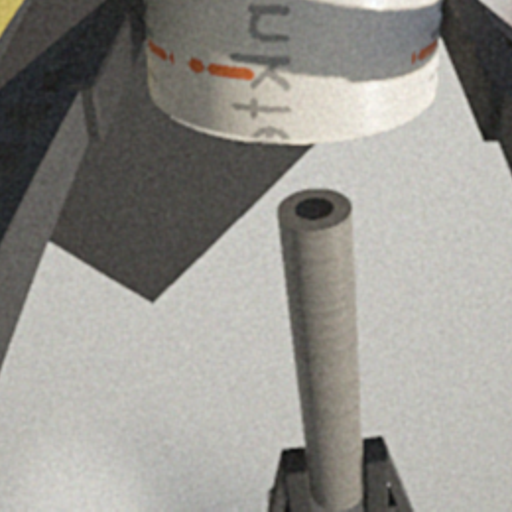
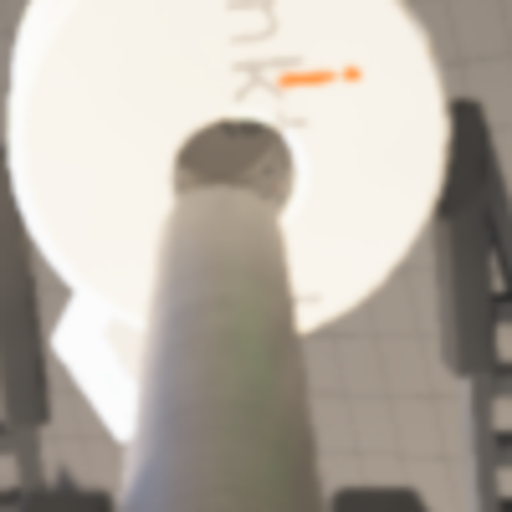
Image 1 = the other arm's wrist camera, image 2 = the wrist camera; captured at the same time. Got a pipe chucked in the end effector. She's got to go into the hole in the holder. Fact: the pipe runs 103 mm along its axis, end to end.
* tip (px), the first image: (314, 208)
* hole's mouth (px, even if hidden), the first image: (292, 95)
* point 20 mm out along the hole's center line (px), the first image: (292, 189)
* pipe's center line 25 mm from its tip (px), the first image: (321, 300)
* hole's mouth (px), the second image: (237, 177)
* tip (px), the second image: (220, 250)
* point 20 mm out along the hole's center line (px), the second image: (254, 226)
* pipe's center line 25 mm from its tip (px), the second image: (221, 312)
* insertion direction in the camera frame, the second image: [-0.10, -0.49, 0.87]
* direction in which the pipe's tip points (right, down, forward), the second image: [-0.02, -0.42, 0.91]
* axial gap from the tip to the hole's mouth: 23.8 mm
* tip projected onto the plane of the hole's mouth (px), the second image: (203, 189)
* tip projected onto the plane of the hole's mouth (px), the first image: (315, 97)

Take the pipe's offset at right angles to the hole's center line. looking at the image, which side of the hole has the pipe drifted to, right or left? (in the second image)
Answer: left

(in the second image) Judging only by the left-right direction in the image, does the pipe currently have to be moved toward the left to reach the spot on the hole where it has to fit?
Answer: No

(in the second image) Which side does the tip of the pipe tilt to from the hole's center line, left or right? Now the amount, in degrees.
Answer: 4 degrees right

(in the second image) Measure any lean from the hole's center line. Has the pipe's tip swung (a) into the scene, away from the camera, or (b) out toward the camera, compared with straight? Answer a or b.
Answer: a

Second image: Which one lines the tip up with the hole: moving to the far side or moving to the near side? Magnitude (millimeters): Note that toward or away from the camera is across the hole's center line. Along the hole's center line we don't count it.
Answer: 0.2 mm to the near side

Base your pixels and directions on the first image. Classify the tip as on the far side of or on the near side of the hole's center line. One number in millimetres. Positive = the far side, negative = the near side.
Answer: -1.0
